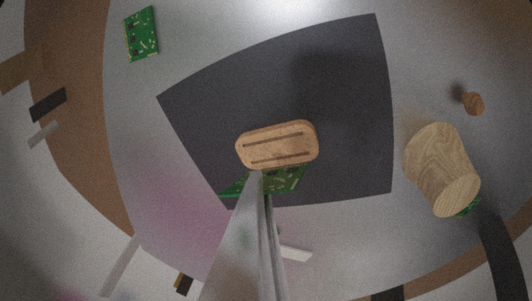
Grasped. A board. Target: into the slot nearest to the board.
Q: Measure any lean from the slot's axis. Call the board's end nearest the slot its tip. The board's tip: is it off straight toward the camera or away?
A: Away, by 17.6°.
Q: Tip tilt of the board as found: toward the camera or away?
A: As found, the tip is tilted 17.6° away from the camera.
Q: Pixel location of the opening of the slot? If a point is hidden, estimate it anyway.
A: [278, 158]
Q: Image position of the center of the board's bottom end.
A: [277, 168]
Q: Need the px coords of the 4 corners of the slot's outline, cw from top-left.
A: [250, 161], [308, 151], [309, 154], [251, 164]
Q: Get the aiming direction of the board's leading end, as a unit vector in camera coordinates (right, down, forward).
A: [0.36, -0.26, 0.90]
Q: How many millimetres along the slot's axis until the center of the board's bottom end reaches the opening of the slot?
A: 10.7 mm
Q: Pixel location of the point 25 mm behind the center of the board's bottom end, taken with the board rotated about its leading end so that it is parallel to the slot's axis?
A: [269, 193]
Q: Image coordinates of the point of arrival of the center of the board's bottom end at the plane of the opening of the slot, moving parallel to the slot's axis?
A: [279, 159]
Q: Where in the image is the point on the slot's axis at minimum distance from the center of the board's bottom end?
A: [276, 167]
